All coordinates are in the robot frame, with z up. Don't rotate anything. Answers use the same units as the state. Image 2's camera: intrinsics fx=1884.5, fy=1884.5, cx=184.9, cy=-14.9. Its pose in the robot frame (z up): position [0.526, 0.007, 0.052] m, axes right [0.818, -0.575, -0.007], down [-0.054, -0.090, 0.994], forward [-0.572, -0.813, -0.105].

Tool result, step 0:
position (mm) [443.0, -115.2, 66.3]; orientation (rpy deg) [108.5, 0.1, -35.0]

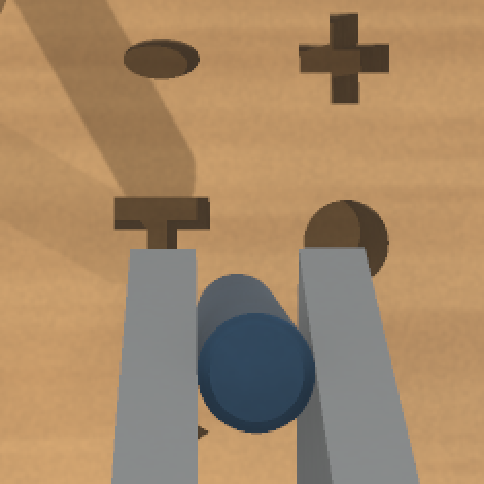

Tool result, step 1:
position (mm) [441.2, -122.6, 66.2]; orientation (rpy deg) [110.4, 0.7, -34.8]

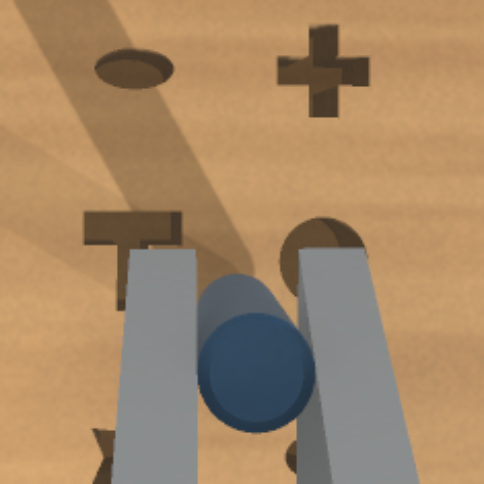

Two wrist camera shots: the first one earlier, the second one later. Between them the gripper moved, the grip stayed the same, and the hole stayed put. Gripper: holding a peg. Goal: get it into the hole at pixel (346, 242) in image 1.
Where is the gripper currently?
[441.2, -122.6, 66.2]

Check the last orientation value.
[110.4, 0.7, -34.8]

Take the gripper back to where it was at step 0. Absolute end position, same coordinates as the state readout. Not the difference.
[443.0, -115.2, 66.3]
